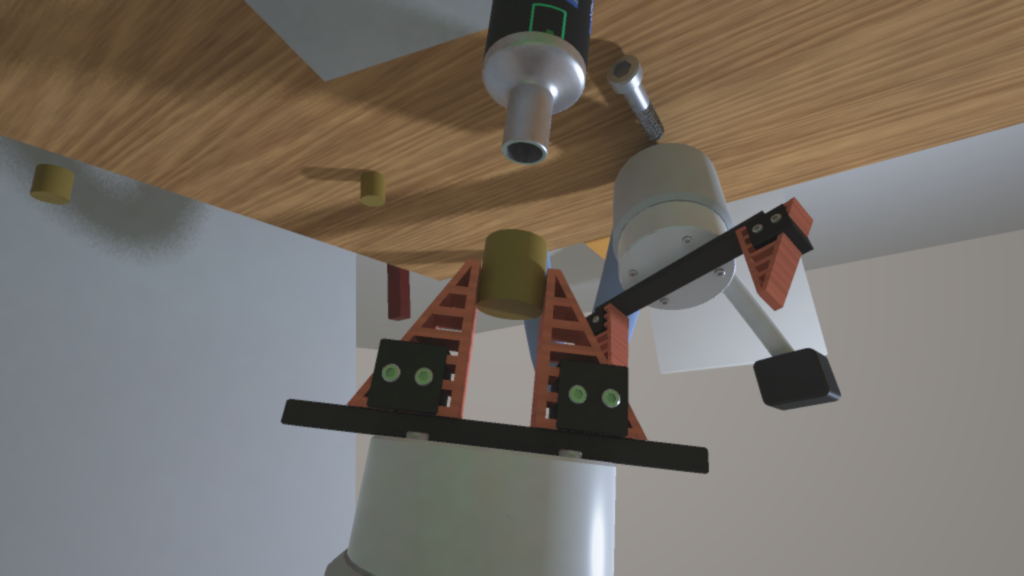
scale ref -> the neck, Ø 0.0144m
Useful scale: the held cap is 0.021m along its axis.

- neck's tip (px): [524, 153]
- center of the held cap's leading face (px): [516, 244]
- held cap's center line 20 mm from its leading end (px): [509, 306]
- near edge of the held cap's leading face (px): [518, 228]
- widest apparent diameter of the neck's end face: 46 px
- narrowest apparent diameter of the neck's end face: 25 px
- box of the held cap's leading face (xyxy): [485, 228, 547, 257]
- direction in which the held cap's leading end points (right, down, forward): [0.11, -0.93, 0.34]
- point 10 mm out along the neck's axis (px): [520, 182]
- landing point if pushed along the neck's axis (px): [527, 156]
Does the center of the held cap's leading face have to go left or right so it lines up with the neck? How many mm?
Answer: left, 1 mm
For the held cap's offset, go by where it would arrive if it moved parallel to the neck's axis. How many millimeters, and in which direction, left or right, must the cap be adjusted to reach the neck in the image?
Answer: 1 mm, left
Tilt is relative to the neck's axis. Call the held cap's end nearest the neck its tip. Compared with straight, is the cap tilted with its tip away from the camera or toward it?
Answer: It's tilted with its tip away from the camera.
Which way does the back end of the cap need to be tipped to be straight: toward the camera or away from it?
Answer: The back end needs to be tipped away from the camera.
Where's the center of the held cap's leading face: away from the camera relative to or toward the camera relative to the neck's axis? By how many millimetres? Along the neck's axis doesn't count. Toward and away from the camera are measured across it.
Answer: away, 2 mm
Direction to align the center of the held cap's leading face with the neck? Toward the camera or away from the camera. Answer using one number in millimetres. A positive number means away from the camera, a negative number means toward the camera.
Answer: -2
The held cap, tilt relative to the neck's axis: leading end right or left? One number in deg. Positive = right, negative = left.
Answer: 0
